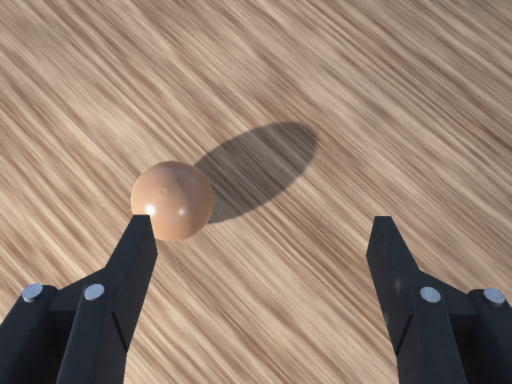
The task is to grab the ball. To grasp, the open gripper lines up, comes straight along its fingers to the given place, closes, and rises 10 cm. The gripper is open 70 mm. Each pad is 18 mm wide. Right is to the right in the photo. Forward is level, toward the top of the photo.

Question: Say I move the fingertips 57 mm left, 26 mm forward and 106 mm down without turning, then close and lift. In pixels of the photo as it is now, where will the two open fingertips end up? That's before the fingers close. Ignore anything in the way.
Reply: (108, 213) and (224, 214)

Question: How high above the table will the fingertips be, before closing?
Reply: 24 mm

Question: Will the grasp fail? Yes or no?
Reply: No
